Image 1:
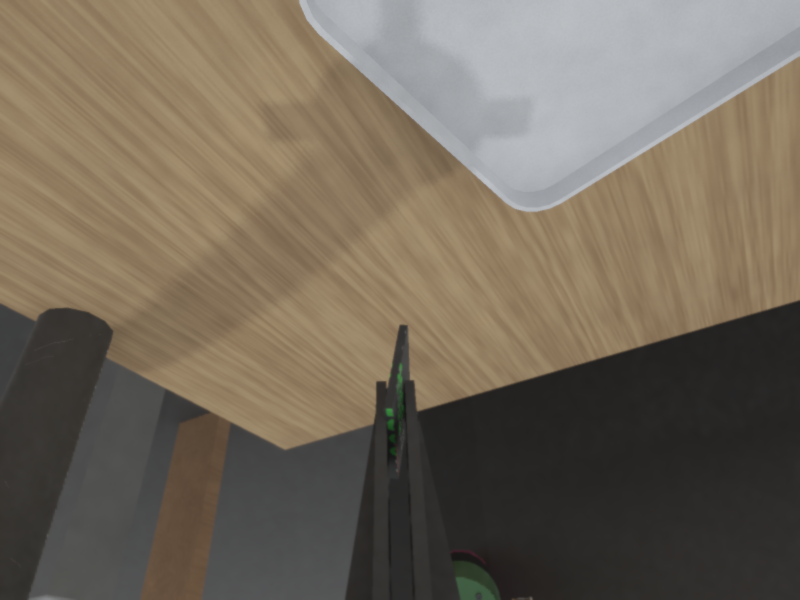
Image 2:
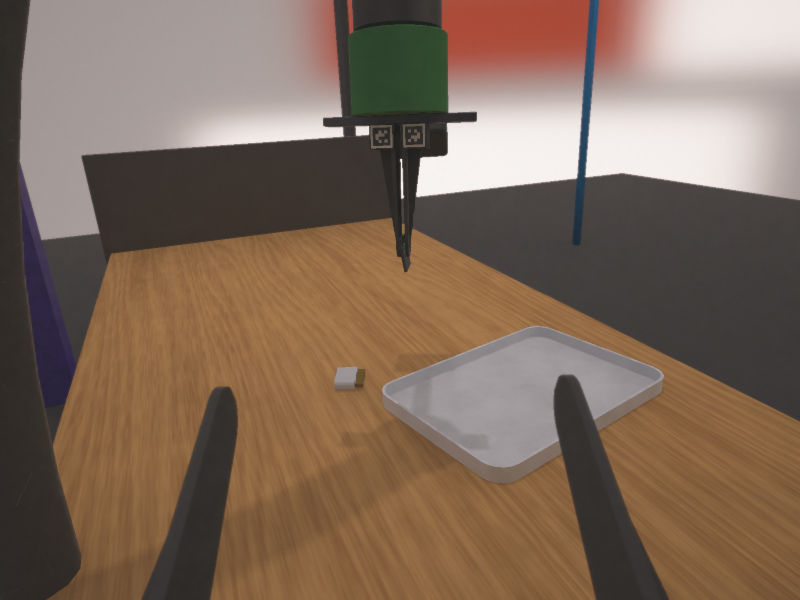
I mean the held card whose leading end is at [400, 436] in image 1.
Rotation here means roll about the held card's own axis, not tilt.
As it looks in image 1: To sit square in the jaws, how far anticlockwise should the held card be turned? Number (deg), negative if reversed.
10
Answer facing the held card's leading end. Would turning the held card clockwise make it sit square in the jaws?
yes
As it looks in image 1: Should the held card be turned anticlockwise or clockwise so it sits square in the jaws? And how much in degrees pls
anticlockwise, 10°
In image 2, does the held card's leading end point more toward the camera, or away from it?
toward
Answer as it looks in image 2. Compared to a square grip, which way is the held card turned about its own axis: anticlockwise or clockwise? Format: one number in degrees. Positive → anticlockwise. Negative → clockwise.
10
